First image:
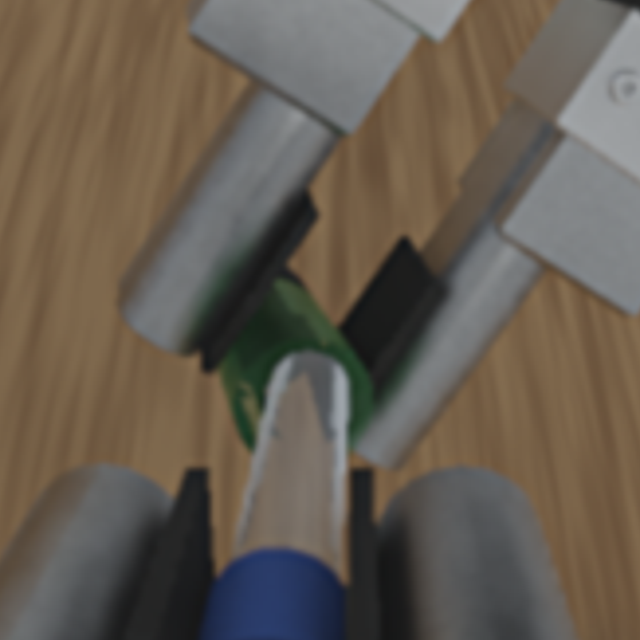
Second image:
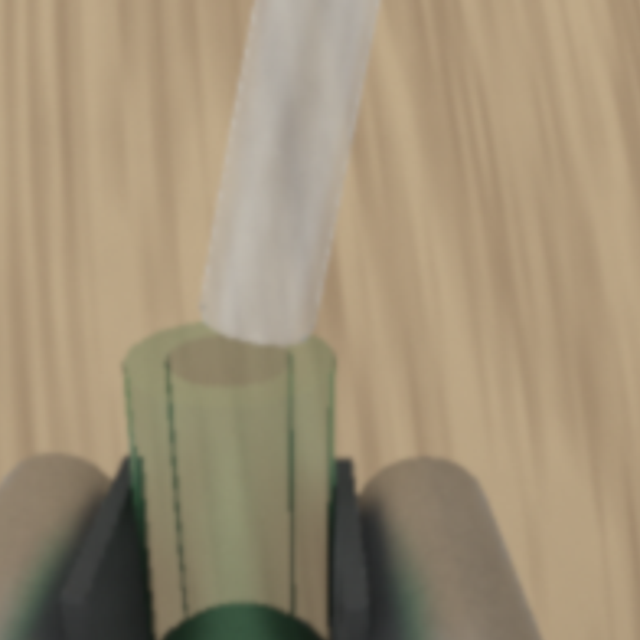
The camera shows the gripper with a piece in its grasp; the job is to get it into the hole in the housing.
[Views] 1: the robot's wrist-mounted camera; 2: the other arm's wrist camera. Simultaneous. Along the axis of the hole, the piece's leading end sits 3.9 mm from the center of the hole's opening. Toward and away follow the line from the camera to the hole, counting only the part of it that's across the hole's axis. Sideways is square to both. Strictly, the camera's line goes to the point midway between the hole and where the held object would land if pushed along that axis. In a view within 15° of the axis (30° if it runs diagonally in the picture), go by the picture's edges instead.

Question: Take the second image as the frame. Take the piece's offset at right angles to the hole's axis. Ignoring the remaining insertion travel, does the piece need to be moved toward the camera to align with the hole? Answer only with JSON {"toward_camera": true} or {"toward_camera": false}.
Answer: {"toward_camera": false}
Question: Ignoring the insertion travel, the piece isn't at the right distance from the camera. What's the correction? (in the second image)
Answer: Move it farther from the camera.
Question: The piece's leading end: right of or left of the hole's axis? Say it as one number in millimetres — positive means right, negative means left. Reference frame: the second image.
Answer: 2.0
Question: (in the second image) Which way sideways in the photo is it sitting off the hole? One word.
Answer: right
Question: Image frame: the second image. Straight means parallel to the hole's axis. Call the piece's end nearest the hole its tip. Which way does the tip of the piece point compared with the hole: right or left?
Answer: Left
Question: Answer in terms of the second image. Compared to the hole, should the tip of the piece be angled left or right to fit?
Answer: Right.
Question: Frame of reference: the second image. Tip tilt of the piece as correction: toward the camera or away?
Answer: As correction, the tip should be tilted 6° away from the camera.
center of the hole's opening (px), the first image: (304, 407)
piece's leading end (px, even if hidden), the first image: (309, 385)
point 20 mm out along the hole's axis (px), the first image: (339, 477)
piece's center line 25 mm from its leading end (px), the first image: (297, 475)
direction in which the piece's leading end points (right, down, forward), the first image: [-0.01, -0.15, 0.99]
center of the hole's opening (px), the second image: (228, 358)
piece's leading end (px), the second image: (254, 327)
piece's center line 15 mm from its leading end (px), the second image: (294, 118)
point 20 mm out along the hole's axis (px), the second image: (222, 95)
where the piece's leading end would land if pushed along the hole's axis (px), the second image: (256, 377)
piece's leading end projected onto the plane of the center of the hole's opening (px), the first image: (303, 373)
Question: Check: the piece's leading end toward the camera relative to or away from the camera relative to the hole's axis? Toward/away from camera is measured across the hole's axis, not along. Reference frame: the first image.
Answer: toward
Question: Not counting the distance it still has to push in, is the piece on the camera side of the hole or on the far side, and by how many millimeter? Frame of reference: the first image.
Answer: On the camera side, 3.7 mm.
